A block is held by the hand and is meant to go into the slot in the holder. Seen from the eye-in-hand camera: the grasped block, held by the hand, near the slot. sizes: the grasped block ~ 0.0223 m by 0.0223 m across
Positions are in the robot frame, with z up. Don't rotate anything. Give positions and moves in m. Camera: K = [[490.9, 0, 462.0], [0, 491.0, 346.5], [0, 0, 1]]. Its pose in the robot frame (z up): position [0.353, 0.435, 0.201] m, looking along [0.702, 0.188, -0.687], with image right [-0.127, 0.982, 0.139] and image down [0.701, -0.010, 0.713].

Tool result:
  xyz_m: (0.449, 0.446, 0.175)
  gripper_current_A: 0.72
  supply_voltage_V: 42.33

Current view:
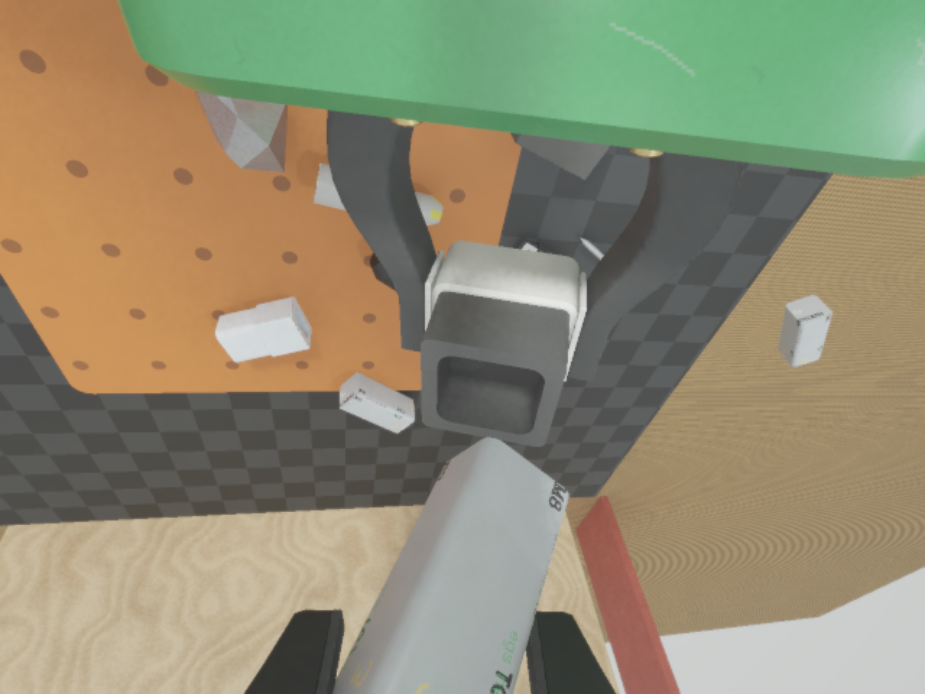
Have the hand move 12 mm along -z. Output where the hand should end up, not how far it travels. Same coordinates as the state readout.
(0.449, 0.446, 0.163)
